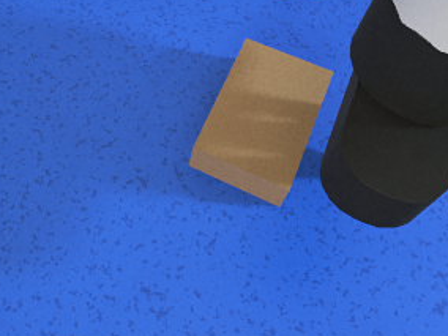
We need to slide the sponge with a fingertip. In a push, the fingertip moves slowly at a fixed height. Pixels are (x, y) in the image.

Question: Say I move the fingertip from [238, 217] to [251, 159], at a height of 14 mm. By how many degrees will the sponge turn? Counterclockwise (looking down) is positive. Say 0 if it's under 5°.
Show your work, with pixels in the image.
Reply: In the image, it goes mostly up.
The center of mass is at [261, 118].
The push's line passes through the center of mass.
Pushing up, through the center of mass, slides it with almost no turn.
Answer: 0
